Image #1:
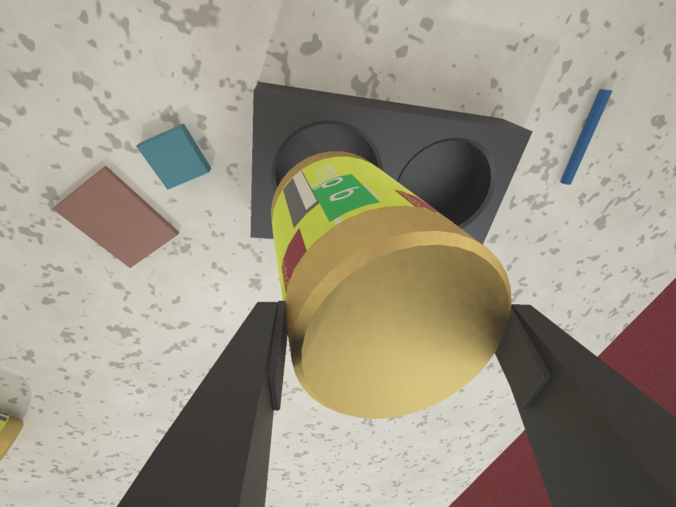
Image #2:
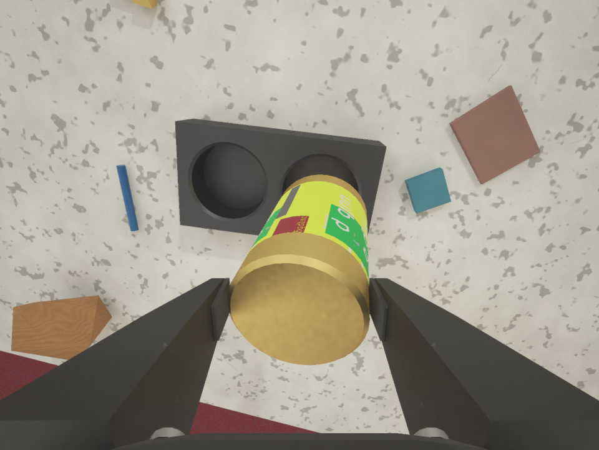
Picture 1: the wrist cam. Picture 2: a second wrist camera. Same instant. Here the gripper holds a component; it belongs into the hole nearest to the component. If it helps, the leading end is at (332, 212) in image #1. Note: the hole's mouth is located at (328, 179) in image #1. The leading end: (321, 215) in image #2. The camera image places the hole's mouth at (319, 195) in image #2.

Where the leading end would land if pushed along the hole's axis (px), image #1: (324, 178)
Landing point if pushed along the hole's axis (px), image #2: (322, 196)
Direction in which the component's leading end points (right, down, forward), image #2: [0.18, -0.47, 0.87]
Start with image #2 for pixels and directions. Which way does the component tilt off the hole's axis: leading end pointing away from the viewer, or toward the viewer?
Toward
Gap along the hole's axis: 40 mm
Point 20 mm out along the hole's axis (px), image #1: (332, 194)
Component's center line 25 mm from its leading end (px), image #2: (316, 237)
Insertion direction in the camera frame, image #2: [0.08, -0.38, 0.92]
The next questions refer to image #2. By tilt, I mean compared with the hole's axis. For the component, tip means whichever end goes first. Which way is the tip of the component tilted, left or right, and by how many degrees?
Right, 5.3 degrees
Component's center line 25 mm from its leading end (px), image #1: (346, 236)
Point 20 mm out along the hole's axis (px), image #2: (319, 204)
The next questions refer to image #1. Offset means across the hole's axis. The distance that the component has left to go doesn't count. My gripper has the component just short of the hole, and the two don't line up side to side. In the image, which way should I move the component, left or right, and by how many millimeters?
Right, 2 mm
